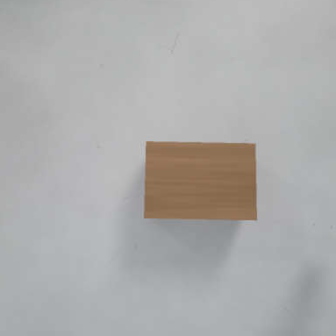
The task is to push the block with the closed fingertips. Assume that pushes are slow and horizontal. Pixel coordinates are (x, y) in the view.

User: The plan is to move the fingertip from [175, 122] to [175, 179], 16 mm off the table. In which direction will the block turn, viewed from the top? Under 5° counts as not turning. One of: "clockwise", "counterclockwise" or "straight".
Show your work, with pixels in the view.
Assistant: In the view, it goes mostly down.
The center of mass is at [197, 182].
The push's line passes left of the center of mass.
Pushing down, left of the center of mass, turns it counterclockwise.
Answer: counterclockwise
